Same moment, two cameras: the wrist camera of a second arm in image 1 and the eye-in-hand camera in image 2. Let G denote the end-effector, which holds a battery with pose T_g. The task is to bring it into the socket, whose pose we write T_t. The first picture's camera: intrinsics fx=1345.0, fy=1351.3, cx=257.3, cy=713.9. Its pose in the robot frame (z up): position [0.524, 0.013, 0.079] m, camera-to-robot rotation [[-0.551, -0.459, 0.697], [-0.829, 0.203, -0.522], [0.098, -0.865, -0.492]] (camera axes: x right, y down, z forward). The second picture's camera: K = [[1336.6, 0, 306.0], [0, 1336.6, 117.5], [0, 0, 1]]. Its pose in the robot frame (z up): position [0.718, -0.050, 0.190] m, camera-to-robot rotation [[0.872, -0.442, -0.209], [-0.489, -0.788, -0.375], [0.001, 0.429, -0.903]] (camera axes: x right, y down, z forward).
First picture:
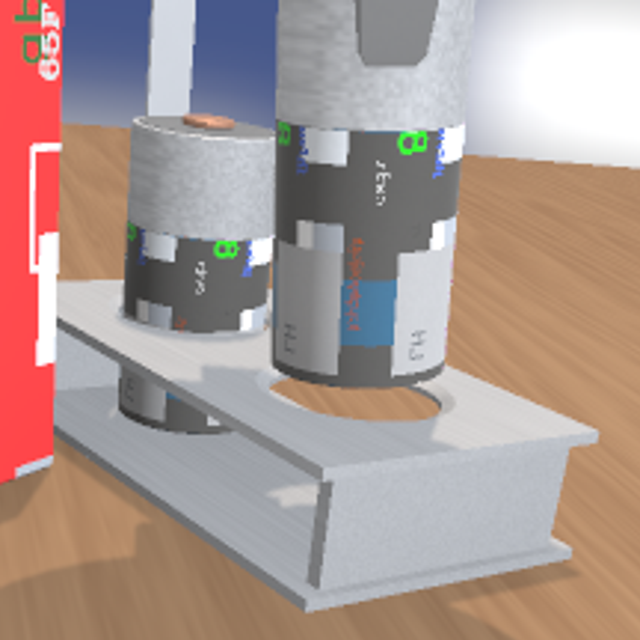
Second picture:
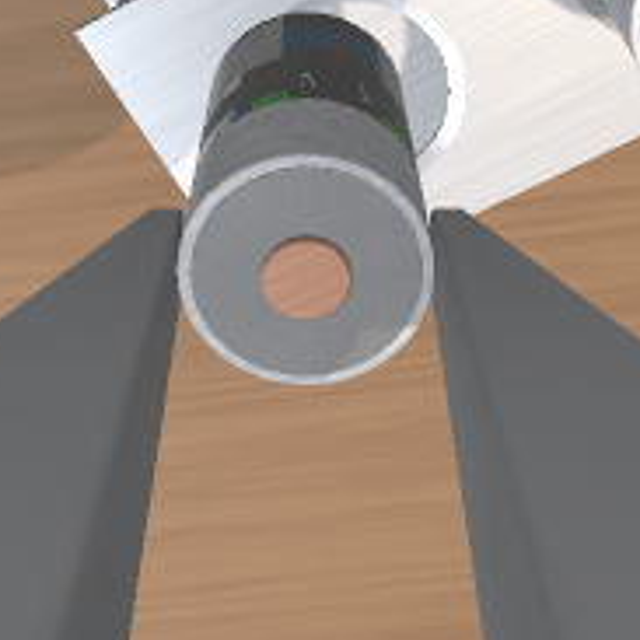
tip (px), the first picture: (357, 365)
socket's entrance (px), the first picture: (355, 389)
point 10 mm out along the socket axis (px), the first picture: (364, 324)
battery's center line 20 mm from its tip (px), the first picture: (364, 225)
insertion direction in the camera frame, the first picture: [-0.10, 0.87, 0.49]
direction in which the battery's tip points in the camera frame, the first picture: [-0.01, 0.87, 0.50]
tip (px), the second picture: (306, 103)
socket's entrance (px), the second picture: (352, 96)
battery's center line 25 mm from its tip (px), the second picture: (306, 176)
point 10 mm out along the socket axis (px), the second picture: (354, 128)
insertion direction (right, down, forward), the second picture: [0.00, -0.43, 0.90]
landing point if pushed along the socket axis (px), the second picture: (306, 87)
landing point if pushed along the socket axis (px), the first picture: (352, 401)
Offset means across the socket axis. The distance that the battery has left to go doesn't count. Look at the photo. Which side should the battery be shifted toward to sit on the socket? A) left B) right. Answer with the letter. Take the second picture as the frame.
B
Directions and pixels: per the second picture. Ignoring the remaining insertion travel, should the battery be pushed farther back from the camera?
Yes.
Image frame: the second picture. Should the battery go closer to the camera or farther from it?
Farther
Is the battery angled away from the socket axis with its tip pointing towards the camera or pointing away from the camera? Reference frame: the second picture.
away
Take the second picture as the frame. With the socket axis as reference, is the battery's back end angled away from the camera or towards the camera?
towards
